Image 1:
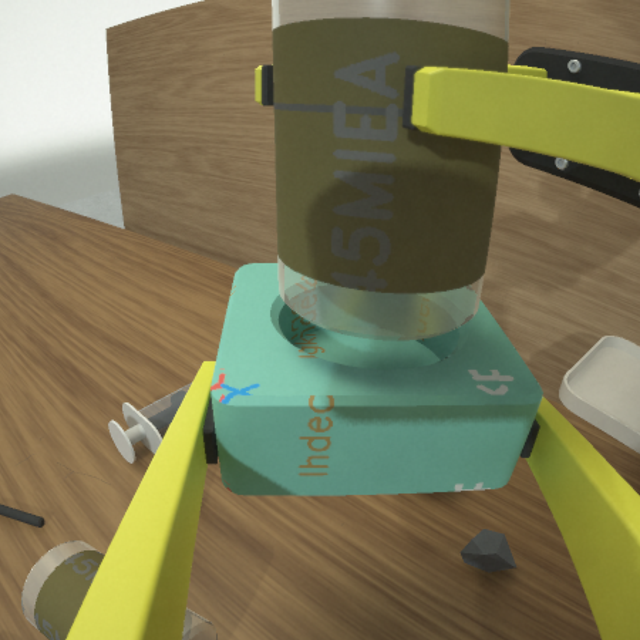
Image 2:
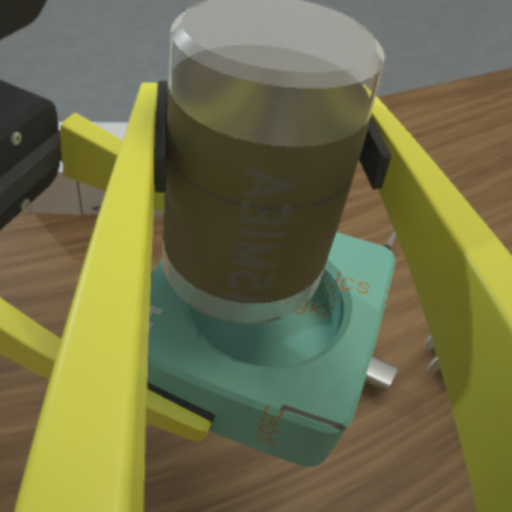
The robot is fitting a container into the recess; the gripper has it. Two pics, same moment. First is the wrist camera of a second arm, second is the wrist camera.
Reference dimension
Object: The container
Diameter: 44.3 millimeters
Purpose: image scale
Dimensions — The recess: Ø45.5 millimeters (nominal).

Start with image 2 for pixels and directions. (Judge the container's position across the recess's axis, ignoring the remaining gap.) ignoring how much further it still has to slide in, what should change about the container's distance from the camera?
make it closer
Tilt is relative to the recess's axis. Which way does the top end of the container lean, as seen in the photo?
Right
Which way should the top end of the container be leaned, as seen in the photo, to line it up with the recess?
Left
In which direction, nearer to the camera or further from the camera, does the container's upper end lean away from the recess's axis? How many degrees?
Further, 0.6 degrees
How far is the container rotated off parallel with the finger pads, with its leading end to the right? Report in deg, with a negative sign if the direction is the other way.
-1.9
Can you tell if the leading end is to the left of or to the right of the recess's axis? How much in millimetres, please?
Left, 9.0 mm
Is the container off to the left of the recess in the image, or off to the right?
It's off to the left.
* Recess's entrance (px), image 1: (370, 313)
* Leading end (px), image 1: (378, 296)
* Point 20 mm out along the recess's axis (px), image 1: (377, 236)
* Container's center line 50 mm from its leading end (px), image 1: (390, 63)
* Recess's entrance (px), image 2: (268, 296)
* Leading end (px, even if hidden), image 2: (241, 263)
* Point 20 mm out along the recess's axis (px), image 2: (278, 249)
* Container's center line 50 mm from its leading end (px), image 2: (268, 111)
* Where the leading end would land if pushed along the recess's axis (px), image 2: (238, 284)
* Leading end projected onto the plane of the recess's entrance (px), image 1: (374, 332)
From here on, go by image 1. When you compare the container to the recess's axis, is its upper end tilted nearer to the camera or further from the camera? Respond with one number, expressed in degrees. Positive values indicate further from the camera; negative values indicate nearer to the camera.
1.4
